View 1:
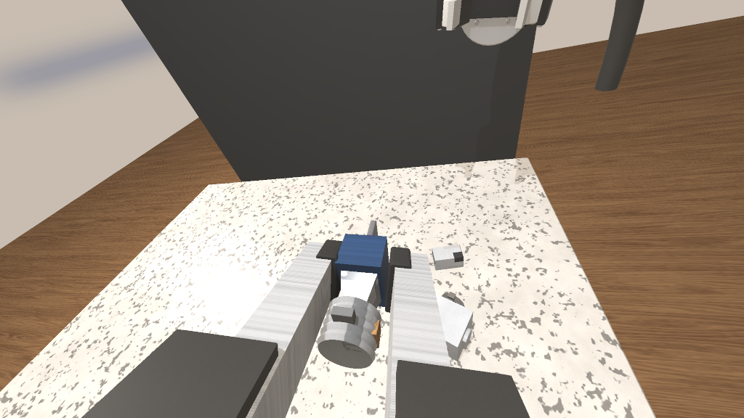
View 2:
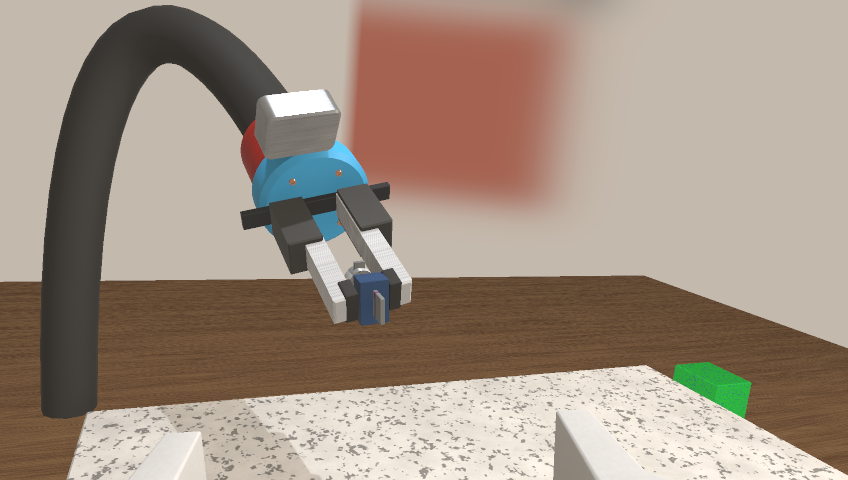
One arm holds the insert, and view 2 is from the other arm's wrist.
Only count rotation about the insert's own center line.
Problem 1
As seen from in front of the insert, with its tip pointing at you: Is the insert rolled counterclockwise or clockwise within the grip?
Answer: Clockwise
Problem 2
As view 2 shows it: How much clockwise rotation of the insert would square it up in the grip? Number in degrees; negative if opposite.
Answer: -7
